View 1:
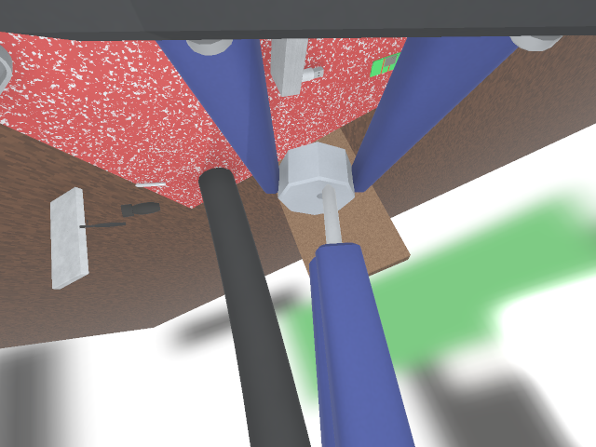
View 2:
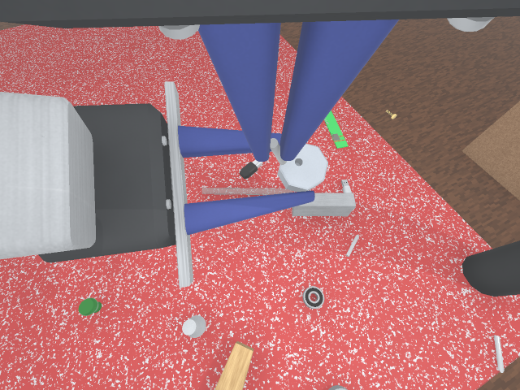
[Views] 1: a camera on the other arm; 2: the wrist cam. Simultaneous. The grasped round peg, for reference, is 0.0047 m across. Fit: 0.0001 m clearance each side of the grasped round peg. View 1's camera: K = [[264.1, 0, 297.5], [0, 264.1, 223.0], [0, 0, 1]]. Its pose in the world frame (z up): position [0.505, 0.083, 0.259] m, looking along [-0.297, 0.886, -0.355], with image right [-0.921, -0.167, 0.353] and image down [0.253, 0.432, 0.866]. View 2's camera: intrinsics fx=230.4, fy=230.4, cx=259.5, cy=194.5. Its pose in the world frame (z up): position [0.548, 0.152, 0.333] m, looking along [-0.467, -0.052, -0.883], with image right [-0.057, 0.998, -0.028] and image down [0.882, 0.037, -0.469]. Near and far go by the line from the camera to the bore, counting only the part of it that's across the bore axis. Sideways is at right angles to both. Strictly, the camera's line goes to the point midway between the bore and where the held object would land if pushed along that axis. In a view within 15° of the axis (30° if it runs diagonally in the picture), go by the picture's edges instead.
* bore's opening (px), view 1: (323, 196)
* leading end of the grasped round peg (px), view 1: (327, 185)
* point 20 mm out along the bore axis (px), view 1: (326, 244)
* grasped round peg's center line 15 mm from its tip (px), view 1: (331, 219)
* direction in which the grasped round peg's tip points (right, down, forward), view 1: [-0.01, -0.80, 0.60]
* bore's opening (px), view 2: (298, 162)
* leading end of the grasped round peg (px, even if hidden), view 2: (283, 162)
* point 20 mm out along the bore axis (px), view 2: (305, 151)
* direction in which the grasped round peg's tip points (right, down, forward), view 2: [0.23, 0.11, 0.97]
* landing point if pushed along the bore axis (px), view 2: (283, 162)
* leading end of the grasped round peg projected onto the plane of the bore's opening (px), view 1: (327, 182)

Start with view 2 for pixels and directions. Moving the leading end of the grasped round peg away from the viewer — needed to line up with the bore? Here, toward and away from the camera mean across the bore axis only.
yes

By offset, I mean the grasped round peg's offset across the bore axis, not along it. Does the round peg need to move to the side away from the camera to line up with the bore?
Yes

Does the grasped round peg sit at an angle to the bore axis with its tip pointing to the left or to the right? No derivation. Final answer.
right

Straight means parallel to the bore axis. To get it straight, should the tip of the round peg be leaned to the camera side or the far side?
Lean it 8° to the camera side.

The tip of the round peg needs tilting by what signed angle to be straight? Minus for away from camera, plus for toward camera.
+8°
